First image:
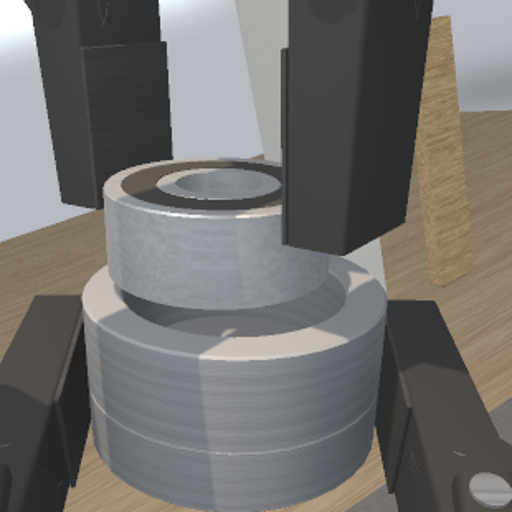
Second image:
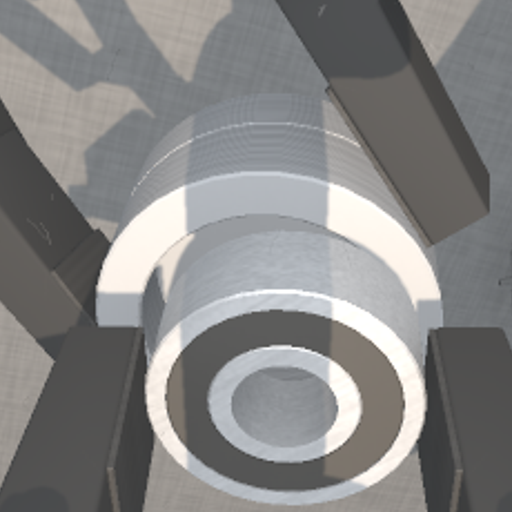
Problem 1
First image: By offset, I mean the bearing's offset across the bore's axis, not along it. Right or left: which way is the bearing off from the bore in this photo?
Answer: It's off to the left.
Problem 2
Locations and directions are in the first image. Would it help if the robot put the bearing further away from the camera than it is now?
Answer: No
